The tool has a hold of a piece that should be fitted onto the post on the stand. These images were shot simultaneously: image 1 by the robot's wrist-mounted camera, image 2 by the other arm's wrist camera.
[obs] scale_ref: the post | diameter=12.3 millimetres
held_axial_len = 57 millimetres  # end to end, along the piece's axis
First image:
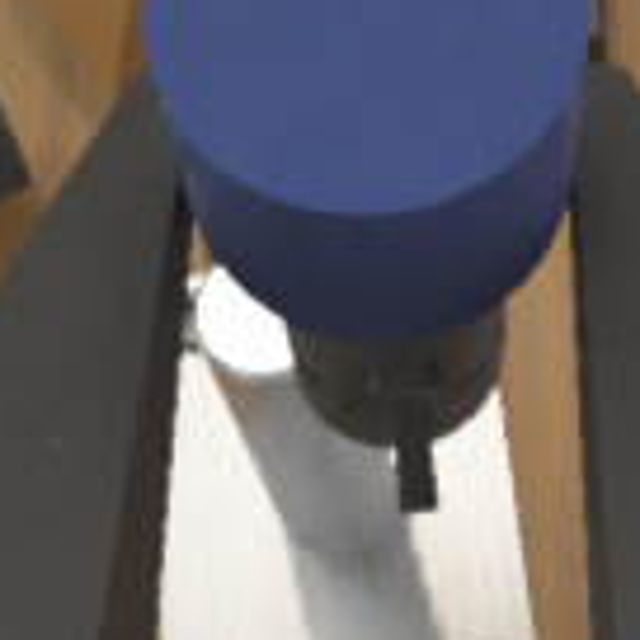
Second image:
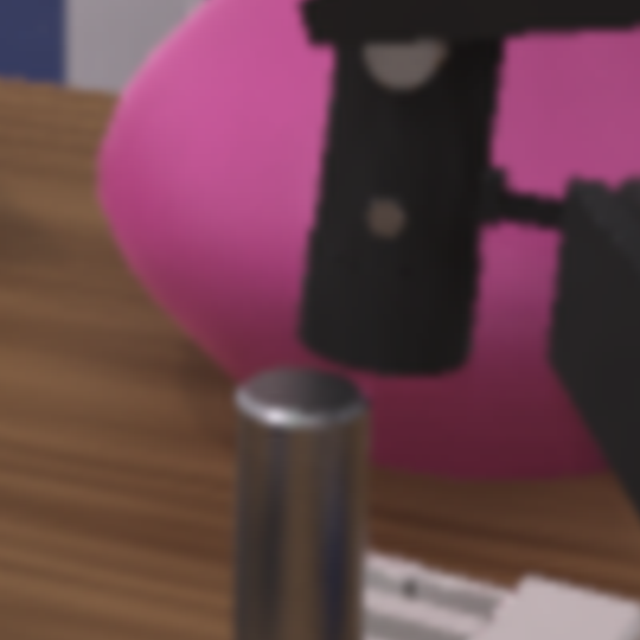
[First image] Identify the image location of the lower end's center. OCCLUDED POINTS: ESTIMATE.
(397, 347)

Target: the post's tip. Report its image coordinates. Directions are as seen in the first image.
(266, 307)

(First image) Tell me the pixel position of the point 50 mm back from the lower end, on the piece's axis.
(371, 65)

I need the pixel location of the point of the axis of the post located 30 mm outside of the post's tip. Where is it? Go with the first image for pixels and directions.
(198, 128)

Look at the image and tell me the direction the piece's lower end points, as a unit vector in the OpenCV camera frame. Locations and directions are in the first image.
[0.01, 0.40, 0.91]

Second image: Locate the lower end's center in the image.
(382, 347)

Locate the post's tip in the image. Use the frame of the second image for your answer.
(303, 390)

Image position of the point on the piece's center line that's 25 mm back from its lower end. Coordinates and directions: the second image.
(414, 91)

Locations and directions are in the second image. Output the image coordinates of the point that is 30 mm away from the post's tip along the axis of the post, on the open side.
(310, 73)

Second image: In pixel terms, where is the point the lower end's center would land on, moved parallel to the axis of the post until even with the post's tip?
(382, 357)

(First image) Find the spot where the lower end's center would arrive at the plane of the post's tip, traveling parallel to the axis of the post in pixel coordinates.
(398, 352)

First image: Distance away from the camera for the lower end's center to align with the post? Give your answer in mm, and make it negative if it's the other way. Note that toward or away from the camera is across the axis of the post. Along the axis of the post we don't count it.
7

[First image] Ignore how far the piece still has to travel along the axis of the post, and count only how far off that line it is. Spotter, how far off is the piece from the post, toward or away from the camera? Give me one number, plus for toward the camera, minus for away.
+7 mm

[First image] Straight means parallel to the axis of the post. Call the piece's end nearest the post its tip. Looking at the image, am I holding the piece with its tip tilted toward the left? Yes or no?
Yes

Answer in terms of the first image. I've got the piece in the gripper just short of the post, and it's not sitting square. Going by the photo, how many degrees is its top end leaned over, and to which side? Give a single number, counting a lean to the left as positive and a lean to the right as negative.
-3°

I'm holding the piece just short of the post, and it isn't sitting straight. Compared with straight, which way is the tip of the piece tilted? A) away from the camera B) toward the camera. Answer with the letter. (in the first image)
A
